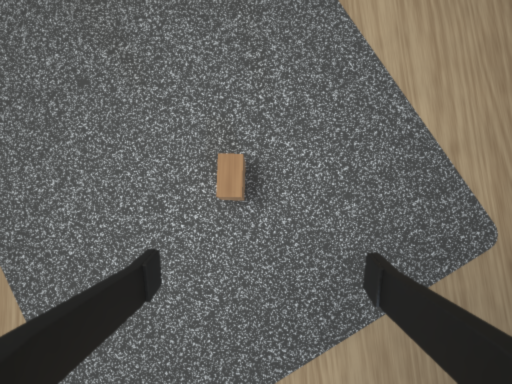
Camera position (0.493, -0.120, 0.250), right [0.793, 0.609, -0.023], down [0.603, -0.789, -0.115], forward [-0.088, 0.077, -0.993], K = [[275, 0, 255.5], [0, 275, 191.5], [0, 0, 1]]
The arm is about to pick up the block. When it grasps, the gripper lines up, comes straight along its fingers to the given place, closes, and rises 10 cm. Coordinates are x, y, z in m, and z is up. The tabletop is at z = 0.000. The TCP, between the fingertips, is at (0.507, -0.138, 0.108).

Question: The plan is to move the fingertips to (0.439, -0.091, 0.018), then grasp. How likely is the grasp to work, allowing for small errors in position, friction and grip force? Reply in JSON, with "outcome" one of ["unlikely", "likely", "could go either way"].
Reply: {"outcome": "likely"}

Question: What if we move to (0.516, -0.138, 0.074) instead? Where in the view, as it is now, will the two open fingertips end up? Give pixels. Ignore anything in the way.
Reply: (193, 266) and (357, 269)

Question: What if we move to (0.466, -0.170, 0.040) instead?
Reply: (126, 252) and (261, 255)

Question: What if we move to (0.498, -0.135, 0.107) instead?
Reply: (153, 249) and (352, 253)

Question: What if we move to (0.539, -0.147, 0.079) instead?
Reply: (210, 305) and (382, 308)

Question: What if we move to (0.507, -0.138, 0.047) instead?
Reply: (191, 253) and (332, 255)

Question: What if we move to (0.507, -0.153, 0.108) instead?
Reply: (142, 290) and (347, 294)

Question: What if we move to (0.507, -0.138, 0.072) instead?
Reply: (181, 258) and (342, 260)
